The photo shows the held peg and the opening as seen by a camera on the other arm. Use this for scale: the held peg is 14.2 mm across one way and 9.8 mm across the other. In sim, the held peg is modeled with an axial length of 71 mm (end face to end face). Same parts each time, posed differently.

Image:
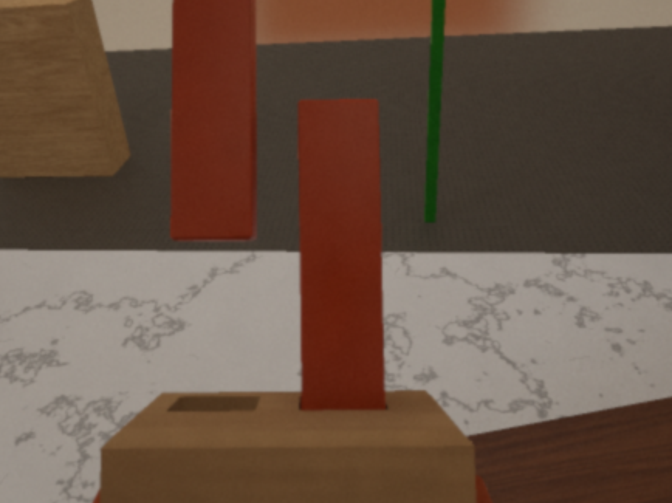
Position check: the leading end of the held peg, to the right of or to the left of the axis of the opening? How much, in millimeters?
0 mm
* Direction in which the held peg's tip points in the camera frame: [0.01, 1.00, -0.08]

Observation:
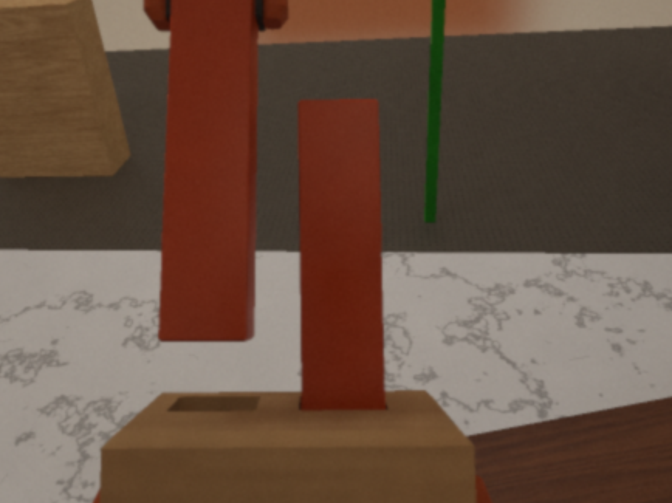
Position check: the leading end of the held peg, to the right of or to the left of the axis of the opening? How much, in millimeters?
Left, 1 mm
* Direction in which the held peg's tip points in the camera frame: [0.00, 0.99, -0.17]

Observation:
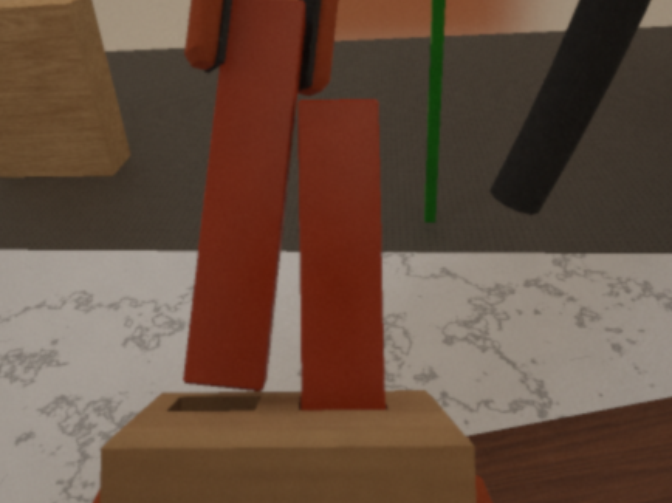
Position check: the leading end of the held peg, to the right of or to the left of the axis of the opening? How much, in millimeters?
Right, 2 mm
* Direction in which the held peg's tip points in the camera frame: [-0.10, 0.99, -0.08]

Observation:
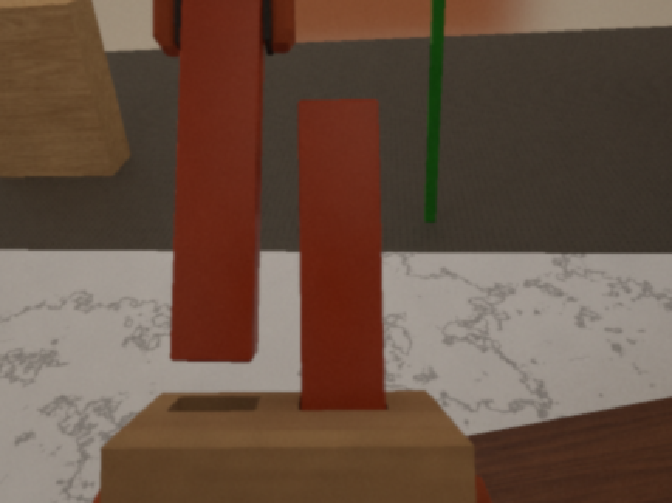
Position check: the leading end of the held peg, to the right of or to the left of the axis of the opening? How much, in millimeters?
0 mm
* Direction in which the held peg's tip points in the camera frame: [-0.01, 1.00, -0.08]

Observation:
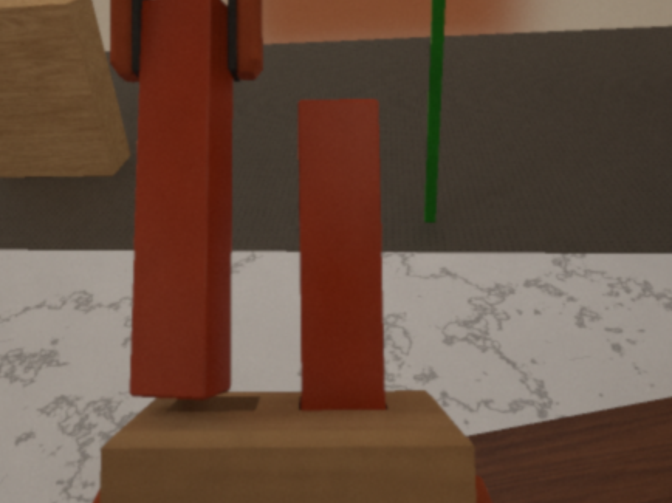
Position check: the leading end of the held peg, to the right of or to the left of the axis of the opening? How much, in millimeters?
Left, 6 mm
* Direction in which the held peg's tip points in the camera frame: [0.01, 0.99, -0.16]
